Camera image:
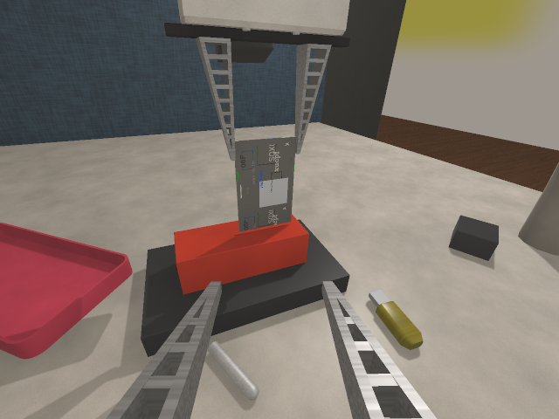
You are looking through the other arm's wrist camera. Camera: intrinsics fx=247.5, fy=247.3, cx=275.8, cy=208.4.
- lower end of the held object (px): (266, 226)
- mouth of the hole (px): (261, 230)
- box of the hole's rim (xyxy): [235, 224, 286, 235]
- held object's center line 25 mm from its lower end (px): (266, 204)
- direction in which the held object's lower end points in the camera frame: [-0.02, 0.87, 0.49]
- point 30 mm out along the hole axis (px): (261, 203)
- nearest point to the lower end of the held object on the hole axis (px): (261, 227)
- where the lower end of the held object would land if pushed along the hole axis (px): (266, 228)
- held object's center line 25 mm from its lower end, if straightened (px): (266, 204)

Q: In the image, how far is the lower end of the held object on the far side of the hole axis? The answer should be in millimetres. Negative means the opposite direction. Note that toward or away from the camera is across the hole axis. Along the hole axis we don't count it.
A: 1.9

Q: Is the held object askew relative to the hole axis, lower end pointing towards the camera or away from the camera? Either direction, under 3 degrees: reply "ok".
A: ok

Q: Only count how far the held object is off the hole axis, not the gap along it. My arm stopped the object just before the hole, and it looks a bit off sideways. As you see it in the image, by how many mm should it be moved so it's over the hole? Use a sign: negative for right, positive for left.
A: +4.5 mm
